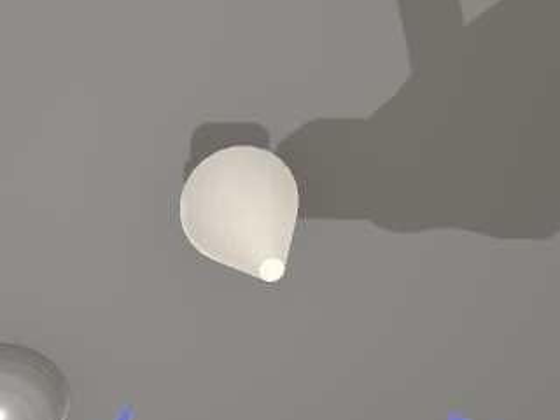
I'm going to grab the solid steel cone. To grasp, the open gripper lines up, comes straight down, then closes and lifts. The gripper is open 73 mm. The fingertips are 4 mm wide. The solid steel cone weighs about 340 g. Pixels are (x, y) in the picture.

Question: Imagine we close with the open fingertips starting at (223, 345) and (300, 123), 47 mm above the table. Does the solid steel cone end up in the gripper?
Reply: Yes.
